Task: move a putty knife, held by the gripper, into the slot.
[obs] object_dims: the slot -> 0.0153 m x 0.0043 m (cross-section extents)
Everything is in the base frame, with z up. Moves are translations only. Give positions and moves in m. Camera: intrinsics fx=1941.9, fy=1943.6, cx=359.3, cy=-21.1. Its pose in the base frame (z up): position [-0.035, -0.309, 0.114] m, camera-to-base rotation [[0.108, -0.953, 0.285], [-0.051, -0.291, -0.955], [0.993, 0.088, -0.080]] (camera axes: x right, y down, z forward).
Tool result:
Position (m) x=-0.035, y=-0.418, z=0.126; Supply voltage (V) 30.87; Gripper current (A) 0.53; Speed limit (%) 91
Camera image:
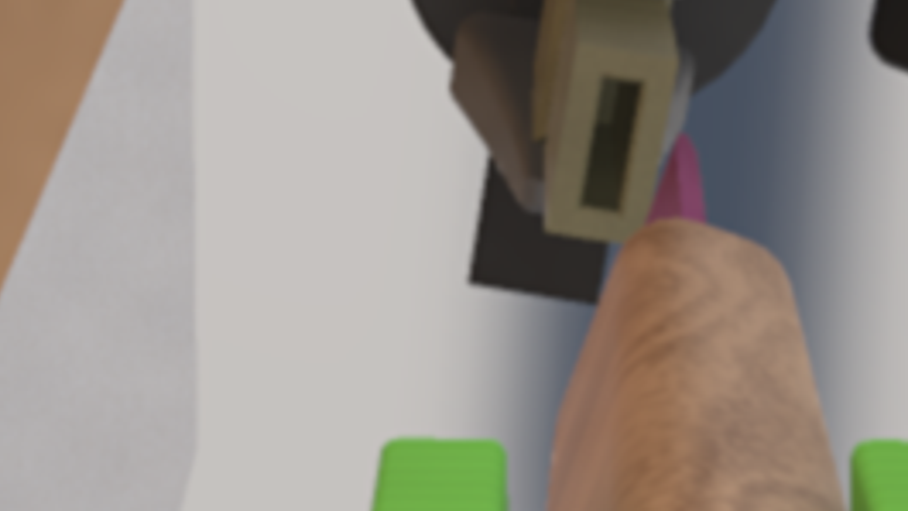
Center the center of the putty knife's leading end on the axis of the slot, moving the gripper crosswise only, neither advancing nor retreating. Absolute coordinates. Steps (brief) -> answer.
Now at x=-0.035, y=-0.418, z=0.126
Move by x=-0.001, y=-0.001, z=-0.005
x: -0.035 - 0.001 = -0.036
y: -0.418 - 0.001 = -0.419
z: 0.126 - 0.005 = 0.121
Final answer: x=-0.036, y=-0.419, z=0.121
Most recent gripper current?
0.53 A
